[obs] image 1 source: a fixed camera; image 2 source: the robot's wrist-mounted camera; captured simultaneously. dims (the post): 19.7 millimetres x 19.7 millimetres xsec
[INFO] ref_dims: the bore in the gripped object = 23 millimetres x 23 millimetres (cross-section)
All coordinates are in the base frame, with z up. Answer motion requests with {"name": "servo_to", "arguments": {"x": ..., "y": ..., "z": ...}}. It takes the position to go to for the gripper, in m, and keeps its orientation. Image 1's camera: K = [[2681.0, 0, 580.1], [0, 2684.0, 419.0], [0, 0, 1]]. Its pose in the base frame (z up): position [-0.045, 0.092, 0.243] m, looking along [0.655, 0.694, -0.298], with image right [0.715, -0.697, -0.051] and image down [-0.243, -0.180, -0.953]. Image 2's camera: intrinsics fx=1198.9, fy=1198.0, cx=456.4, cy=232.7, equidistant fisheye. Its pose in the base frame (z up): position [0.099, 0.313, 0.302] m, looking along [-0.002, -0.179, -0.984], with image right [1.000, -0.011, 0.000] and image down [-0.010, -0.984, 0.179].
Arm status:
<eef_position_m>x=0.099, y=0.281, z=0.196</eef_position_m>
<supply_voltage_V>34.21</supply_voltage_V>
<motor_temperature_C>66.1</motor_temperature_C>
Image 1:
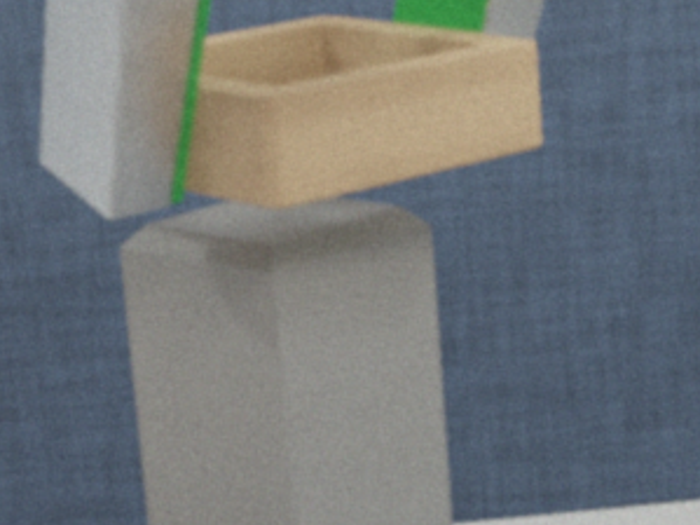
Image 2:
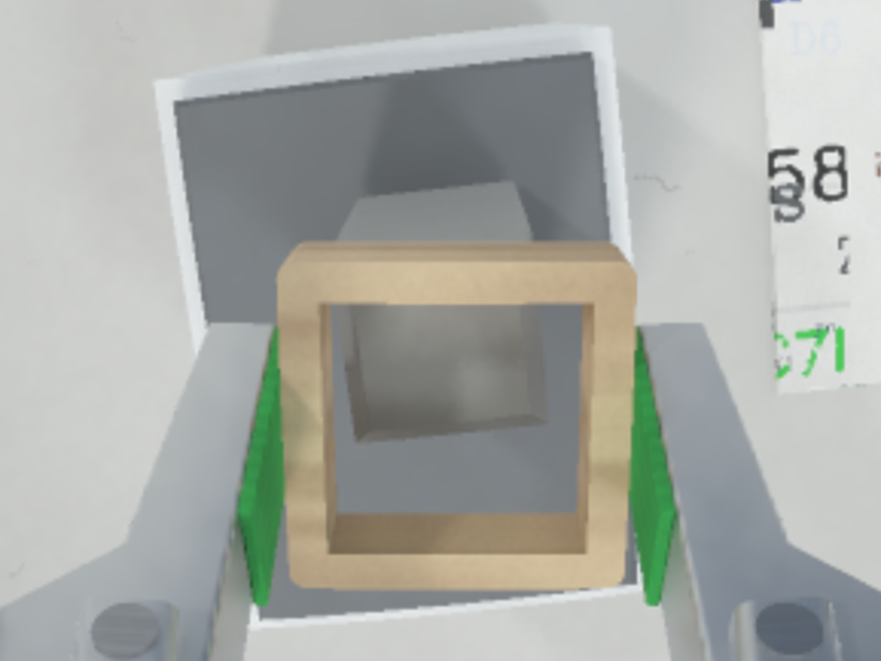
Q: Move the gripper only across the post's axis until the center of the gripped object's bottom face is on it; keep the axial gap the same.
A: {"name": "servo_to", "arguments": {"x": 0.098, "y": 0.285, "z": 0.196}}

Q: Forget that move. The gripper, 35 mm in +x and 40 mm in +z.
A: {"name": "servo_to", "arguments": {"x": 0.134, "y": 0.281, "z": 0.236}}
